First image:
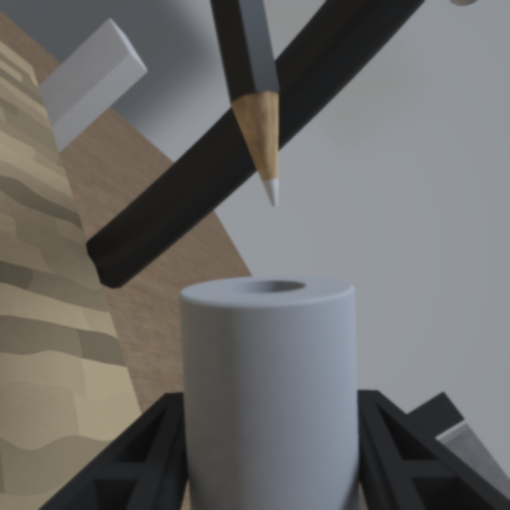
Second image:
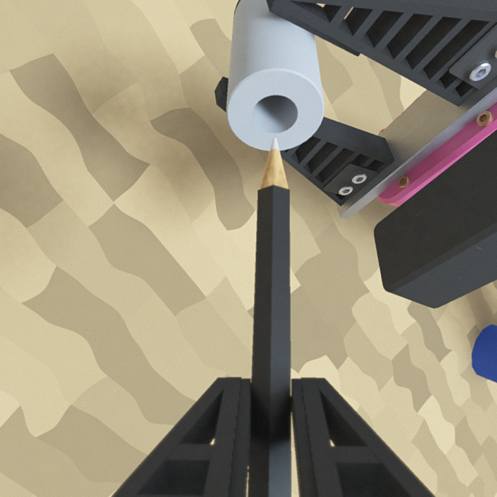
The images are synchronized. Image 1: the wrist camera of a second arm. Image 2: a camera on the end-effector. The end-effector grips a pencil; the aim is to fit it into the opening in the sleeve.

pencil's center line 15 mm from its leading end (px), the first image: (254, 100)
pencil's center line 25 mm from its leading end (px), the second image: (273, 236)
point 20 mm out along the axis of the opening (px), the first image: (259, 144)
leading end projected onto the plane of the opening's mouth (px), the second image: (273, 107)
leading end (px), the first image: (274, 206)
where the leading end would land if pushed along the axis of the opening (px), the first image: (277, 284)
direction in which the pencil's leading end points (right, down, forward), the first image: [0.19, 0.97, 0.13]
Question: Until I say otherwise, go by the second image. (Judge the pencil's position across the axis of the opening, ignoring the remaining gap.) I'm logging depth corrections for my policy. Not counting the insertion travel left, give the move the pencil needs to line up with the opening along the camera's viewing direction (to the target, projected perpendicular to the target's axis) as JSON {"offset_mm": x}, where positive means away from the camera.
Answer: {"offset_mm": 2.3}
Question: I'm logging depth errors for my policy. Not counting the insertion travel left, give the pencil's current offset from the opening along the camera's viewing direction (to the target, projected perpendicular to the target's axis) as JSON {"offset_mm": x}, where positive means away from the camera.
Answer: {"offset_mm": -2.3}
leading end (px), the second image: (274, 138)
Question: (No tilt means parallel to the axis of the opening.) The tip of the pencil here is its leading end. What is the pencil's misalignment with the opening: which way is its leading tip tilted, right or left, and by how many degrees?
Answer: Right, 1.9 degrees
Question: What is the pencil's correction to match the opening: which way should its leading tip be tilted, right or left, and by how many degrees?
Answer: Left, 1.9 degrees
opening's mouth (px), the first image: (265, 286)
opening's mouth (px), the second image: (274, 115)
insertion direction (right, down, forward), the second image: [0.02, -0.84, 0.54]
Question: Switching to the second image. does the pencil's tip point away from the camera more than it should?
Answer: no
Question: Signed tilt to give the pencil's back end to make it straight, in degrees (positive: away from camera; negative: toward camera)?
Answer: -9.2°
